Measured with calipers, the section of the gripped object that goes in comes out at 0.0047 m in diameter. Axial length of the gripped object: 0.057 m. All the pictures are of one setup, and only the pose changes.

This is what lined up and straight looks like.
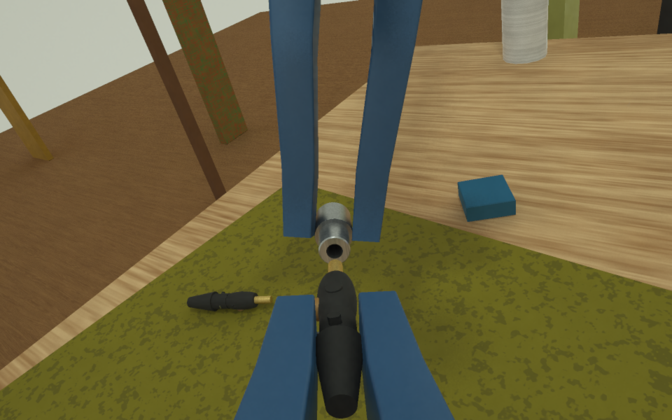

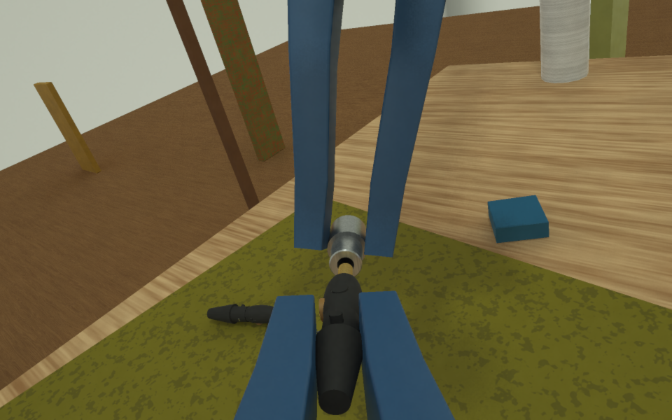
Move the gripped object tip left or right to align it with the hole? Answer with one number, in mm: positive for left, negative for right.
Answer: 0.1
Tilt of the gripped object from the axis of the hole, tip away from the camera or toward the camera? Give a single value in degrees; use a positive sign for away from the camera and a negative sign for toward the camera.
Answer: 0

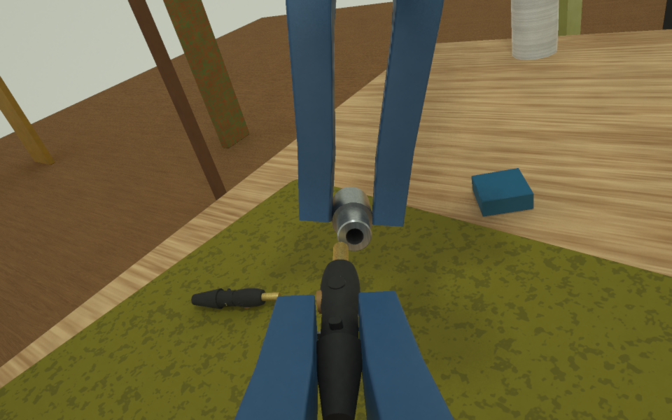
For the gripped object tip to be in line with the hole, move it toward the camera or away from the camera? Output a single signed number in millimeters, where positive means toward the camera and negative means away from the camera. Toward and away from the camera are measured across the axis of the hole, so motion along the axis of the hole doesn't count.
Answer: 2.7
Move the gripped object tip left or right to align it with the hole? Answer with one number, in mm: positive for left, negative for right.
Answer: -4.7
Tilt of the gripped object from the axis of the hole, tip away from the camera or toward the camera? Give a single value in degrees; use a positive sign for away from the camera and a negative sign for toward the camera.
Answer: -12

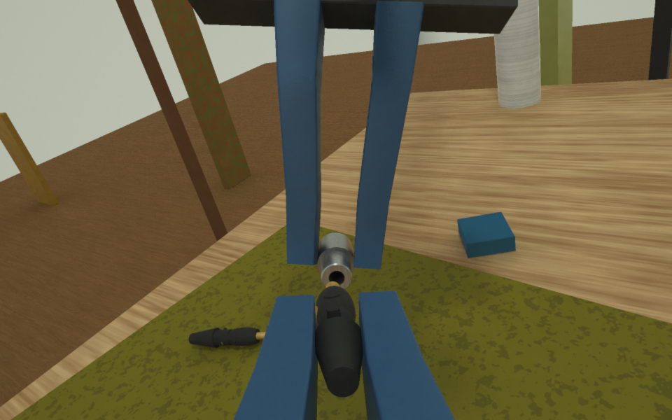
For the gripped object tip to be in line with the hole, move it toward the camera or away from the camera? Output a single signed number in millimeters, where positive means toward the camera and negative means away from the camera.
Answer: -1.9
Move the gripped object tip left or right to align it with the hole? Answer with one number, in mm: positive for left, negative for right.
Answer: -1.5
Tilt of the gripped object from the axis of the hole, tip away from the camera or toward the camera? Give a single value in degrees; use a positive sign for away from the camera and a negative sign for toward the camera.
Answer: 8

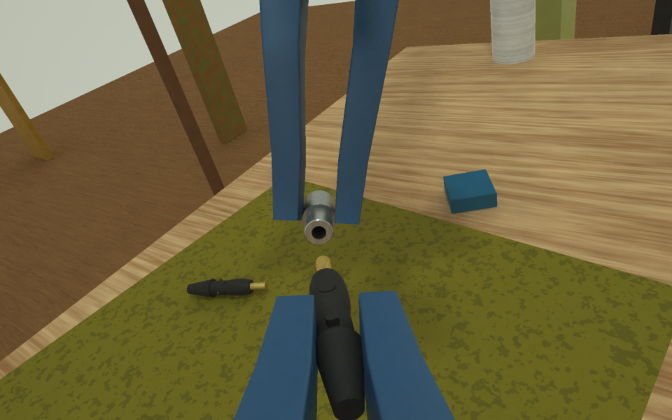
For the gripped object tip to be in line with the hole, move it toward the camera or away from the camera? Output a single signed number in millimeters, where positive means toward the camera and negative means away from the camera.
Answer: -3.8
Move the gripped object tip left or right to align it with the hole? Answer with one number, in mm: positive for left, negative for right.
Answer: 1.5
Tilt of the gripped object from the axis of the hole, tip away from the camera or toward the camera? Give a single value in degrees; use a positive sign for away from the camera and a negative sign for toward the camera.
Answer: -3

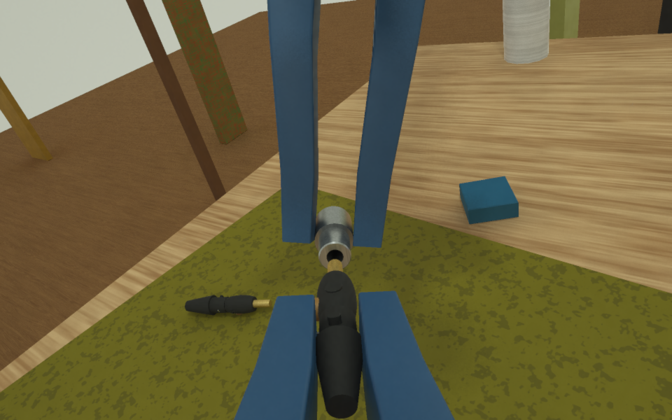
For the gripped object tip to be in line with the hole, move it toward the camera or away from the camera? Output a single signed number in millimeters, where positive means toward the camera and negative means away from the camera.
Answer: 0.2
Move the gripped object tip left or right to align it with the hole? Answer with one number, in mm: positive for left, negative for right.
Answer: -0.1
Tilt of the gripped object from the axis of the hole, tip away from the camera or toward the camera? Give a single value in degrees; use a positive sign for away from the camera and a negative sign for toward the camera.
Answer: 0

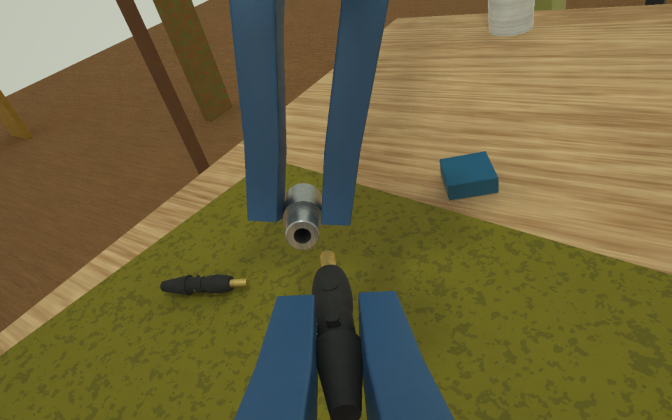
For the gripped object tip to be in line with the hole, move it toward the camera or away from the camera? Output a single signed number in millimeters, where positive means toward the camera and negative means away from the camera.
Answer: 5.3
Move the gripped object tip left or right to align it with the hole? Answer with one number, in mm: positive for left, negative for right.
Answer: 7.8
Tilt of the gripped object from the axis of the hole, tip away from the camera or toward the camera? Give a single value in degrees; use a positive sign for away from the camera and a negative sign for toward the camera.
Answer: -3
